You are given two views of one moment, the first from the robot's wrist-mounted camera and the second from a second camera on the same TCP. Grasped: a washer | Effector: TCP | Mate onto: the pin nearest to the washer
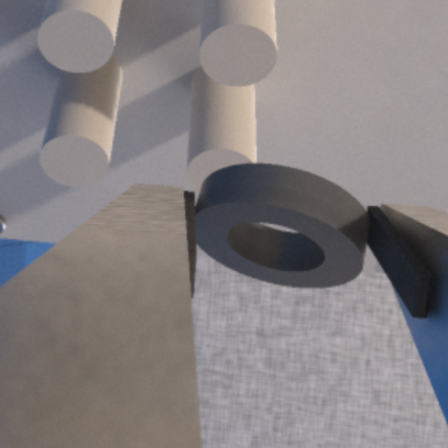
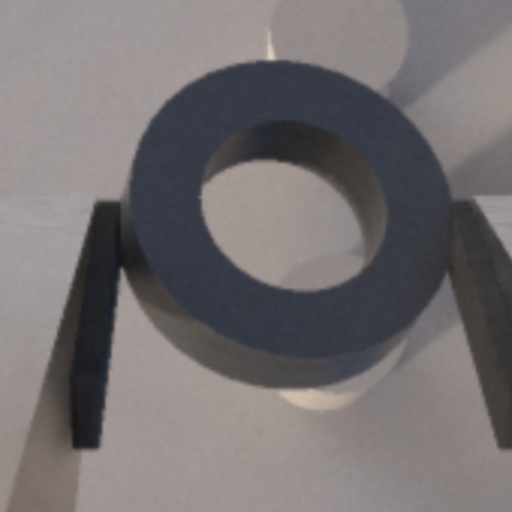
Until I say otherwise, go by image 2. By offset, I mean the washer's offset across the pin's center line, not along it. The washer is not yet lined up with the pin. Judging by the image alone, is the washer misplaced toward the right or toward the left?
Toward the left
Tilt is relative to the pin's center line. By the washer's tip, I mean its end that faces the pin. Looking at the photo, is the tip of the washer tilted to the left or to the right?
To the left.
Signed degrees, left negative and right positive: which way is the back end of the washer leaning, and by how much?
+11°
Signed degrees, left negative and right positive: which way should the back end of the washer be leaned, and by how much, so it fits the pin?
-11°
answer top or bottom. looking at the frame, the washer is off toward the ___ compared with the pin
top
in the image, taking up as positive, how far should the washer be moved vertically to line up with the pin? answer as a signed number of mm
-2.8 mm
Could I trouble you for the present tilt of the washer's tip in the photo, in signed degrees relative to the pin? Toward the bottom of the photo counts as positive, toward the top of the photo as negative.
+18°
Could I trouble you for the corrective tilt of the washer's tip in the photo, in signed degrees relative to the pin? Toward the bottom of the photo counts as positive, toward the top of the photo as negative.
-18°
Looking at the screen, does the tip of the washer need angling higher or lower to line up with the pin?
Higher
